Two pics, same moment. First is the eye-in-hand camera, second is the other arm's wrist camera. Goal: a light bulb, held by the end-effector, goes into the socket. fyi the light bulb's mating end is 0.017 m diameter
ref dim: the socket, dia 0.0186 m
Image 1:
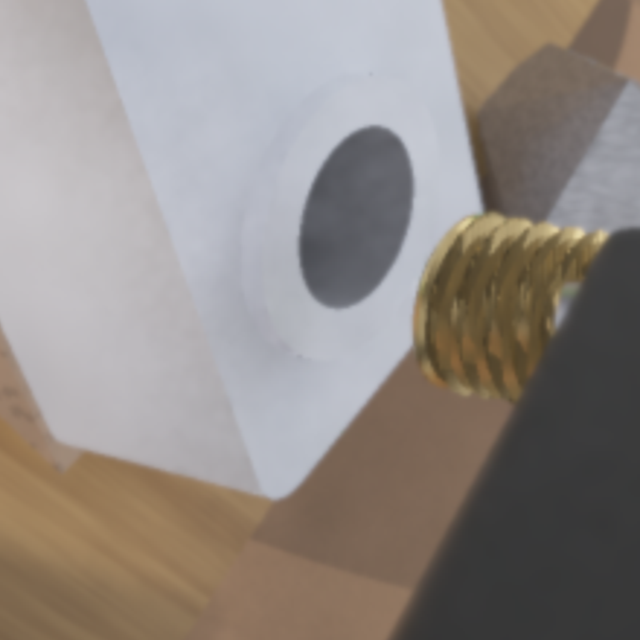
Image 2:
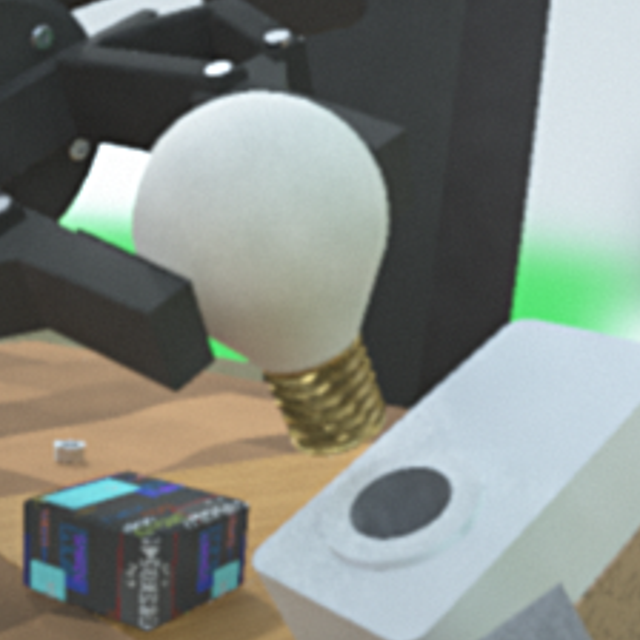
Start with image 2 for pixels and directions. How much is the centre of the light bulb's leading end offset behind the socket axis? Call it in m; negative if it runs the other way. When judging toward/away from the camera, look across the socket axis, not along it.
0.005

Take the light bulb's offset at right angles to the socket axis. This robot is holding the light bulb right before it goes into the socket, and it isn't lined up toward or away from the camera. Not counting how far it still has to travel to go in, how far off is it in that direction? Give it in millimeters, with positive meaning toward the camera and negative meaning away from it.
-5 mm

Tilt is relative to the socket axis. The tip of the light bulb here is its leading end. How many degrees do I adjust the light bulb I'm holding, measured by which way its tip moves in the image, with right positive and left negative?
2°

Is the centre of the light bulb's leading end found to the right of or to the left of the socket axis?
Left

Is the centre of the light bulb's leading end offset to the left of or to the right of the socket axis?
Left

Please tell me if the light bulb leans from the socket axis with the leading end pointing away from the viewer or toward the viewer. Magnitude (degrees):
1 deg toward

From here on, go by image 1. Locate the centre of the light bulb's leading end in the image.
[460, 298]

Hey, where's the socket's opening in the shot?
[360, 216]

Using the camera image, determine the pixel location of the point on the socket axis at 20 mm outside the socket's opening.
[540, 252]

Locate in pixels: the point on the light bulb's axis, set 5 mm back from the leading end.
[508, 307]

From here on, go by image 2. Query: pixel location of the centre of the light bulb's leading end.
[340, 428]

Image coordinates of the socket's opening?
[400, 501]

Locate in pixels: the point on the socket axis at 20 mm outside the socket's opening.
[363, 410]

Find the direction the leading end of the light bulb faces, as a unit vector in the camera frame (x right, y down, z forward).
[0.28, 0.77, 0.58]

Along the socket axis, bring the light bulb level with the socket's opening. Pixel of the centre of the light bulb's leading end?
[369, 495]

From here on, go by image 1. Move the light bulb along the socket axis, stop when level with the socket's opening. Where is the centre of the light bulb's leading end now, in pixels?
[320, 269]
